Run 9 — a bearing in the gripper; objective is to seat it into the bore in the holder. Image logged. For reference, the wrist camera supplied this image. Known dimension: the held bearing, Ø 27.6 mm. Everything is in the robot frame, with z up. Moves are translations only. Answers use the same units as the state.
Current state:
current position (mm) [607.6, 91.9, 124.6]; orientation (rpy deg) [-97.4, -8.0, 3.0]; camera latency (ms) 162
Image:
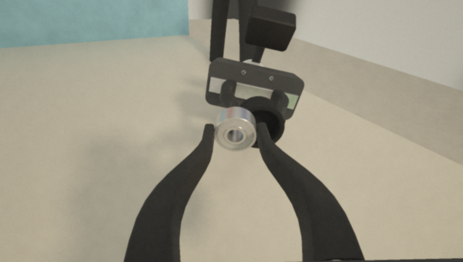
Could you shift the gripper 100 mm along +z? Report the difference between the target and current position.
[0.0, 0.0, 100.0]
